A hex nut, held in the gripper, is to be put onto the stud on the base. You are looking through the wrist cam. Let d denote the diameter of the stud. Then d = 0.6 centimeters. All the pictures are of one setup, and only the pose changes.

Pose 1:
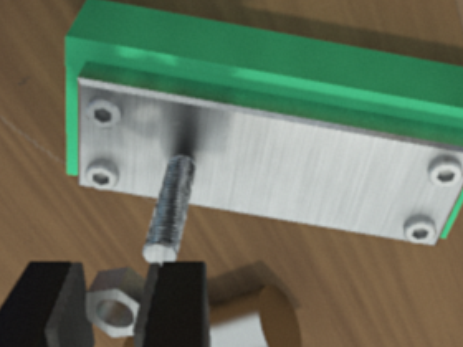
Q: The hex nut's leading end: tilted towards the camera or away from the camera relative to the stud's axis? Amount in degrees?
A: Away, 5°
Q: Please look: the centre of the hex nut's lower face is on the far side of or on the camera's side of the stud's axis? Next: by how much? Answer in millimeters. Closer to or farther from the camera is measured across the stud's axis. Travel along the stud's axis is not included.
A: Camera's side, 1 mm

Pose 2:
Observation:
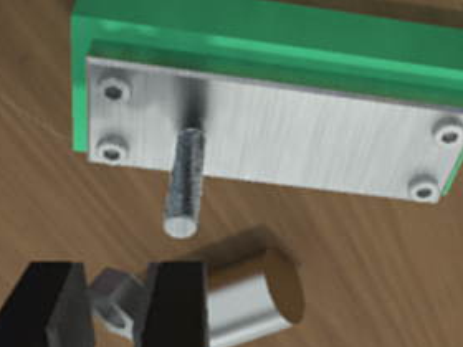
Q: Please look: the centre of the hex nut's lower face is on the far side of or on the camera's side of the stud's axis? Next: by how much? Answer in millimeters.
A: 0 mm

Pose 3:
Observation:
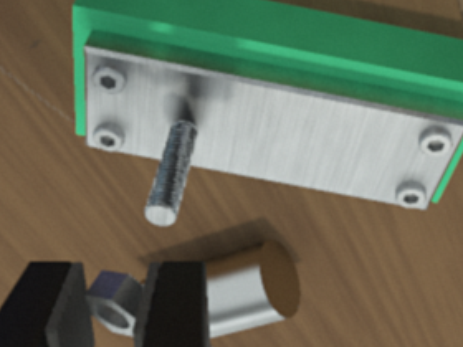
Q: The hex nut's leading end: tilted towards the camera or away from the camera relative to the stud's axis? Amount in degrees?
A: Towards, 8°
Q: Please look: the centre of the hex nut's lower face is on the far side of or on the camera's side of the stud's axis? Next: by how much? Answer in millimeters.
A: Camera's side, 4 mm

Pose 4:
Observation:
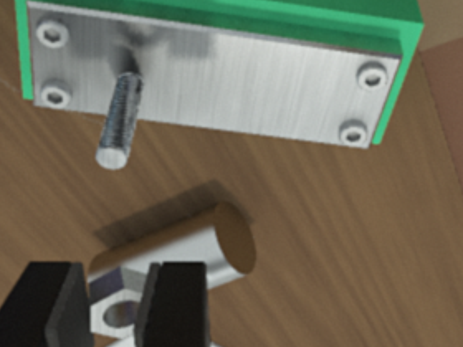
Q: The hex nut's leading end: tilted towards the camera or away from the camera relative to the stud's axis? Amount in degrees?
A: Away, 12°
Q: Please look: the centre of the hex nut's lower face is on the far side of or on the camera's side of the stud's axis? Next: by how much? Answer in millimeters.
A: 0 mm

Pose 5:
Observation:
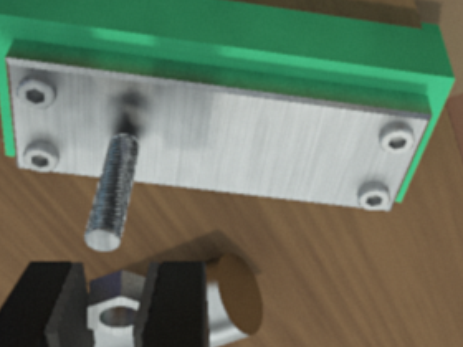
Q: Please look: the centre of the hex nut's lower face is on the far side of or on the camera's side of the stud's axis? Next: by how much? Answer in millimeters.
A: Far side, 2 mm

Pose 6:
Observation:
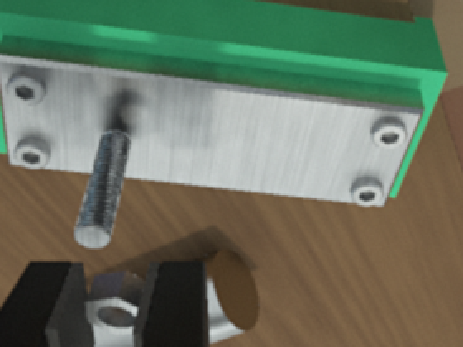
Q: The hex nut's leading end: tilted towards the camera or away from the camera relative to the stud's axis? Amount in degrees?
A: Towards, 2°
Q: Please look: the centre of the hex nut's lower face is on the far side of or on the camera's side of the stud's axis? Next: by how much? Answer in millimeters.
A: Far side, 2 mm

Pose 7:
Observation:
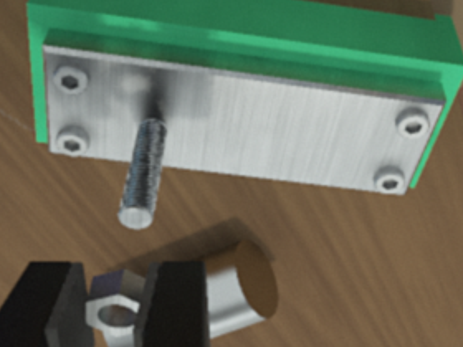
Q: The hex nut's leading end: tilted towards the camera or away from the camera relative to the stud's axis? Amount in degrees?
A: Away, 2°
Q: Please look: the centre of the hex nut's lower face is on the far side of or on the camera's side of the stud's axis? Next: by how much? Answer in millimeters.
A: Far side, 1 mm

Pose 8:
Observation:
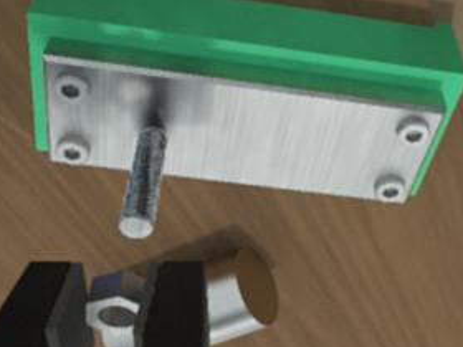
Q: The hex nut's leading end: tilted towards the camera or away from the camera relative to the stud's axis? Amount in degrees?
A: 0°
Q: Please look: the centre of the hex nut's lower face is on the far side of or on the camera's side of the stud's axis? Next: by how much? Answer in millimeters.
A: 0 mm
